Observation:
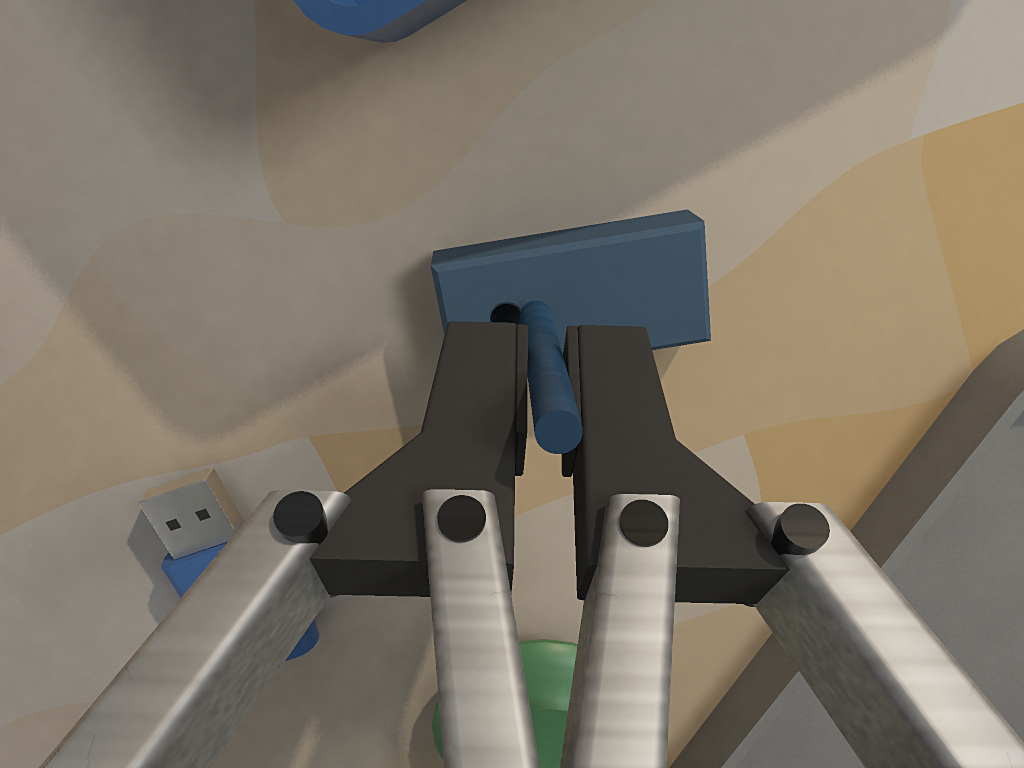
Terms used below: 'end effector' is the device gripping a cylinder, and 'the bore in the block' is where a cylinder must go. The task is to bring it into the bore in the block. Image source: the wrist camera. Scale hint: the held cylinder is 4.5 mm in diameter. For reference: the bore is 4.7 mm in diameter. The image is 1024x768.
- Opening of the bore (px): (506, 320)
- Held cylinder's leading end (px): (535, 315)
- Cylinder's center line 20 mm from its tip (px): (544, 361)
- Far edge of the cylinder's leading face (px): (538, 330)
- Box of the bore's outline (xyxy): [490, 304, 522, 335]
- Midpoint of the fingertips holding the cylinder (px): (544, 351)
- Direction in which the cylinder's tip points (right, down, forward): [-0.02, -0.35, 0.94]
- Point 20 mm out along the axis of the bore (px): (513, 371)
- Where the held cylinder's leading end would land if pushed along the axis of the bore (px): (534, 311)
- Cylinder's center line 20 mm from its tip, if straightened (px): (549, 367)
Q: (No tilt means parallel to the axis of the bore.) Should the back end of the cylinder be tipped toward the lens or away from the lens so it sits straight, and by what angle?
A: Away from the lens, 2°
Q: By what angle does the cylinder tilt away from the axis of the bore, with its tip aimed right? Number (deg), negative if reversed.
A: 1
